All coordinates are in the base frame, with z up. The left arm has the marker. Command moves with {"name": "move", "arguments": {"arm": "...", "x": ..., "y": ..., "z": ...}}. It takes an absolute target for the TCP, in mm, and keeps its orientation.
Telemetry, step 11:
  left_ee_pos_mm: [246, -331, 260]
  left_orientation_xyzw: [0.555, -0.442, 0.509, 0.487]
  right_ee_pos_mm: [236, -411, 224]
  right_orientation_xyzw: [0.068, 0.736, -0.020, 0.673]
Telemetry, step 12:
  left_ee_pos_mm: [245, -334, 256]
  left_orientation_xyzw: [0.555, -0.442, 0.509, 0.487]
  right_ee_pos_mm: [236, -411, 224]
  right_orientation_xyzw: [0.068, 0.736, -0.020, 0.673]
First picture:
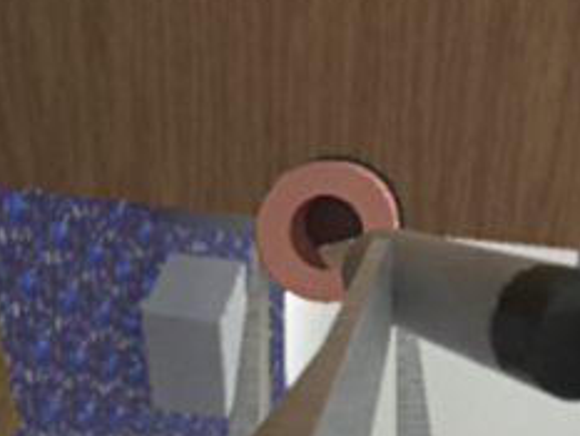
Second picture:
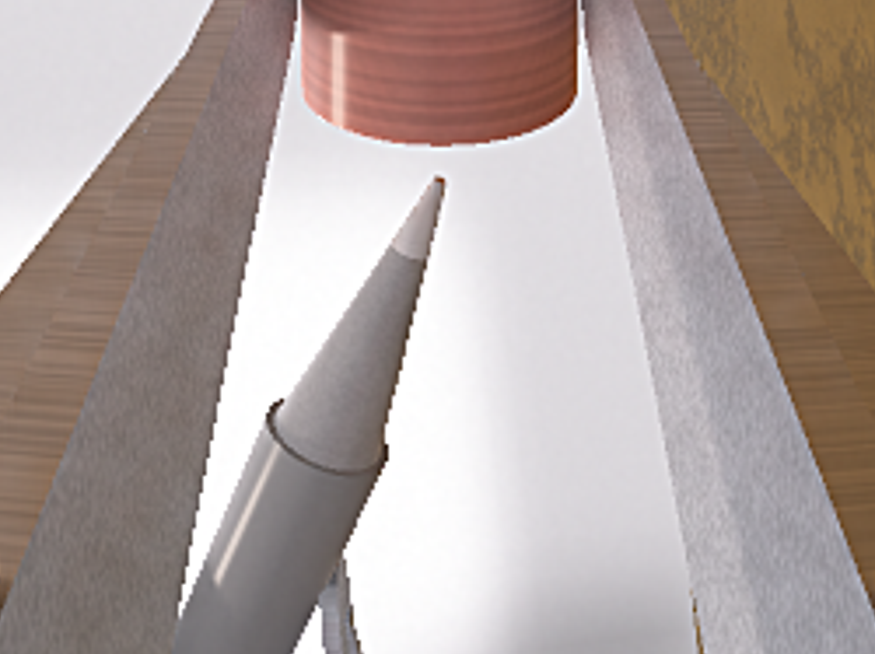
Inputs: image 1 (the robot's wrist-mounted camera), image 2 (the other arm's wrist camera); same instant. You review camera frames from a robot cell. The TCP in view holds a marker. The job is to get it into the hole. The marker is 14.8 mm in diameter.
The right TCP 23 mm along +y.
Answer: {"name": "move", "arguments": {"arm": "right", "x": 236, "y": -388, "z": 224}}
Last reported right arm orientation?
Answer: [0.068, 0.736, -0.020, 0.673]
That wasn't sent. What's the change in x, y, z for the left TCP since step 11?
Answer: [-1, -3, -4]
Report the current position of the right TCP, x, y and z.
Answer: [236, -411, 224]
